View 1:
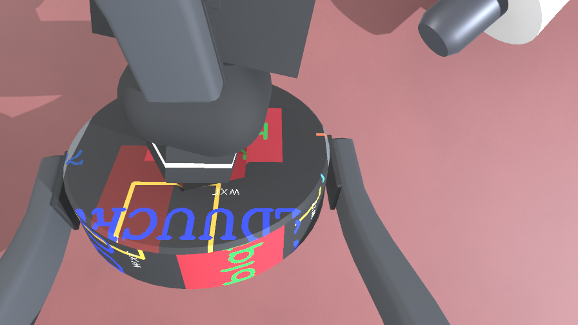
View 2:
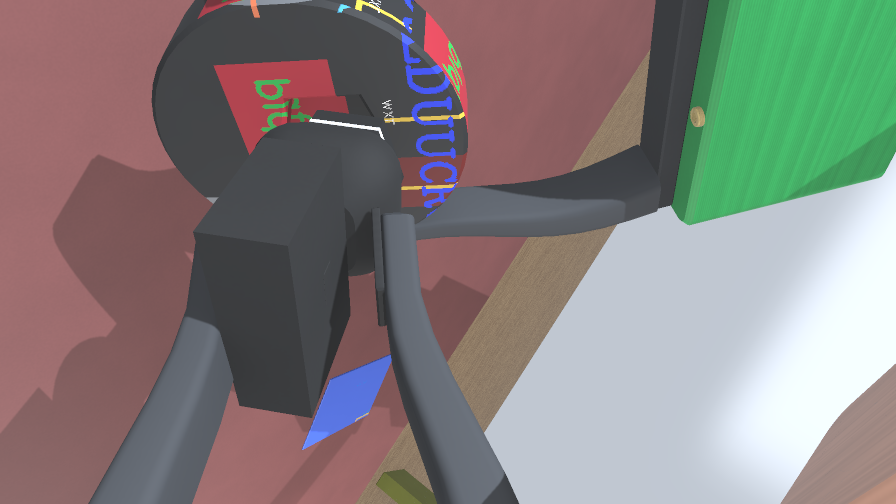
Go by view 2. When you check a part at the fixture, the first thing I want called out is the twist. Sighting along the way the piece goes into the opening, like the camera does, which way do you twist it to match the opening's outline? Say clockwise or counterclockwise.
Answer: counterclockwise

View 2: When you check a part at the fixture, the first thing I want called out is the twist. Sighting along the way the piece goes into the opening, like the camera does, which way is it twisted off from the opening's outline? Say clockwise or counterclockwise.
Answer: clockwise

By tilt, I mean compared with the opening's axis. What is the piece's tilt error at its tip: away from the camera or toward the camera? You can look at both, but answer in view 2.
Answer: The tip is off by 7° away from the camera.

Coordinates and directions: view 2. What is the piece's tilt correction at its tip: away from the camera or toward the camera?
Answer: The tip needs 7° toward the camera.

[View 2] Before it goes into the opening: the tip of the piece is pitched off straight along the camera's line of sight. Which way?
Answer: Away from the lens

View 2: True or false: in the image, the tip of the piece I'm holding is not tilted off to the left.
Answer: True

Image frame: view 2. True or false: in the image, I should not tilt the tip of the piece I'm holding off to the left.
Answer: False

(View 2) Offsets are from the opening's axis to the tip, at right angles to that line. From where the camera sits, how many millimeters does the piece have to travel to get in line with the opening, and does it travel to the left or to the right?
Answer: 5.0 mm, to the left

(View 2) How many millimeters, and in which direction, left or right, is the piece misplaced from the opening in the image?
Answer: 5.0 mm, right

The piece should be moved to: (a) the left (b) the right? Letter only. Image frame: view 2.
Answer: a
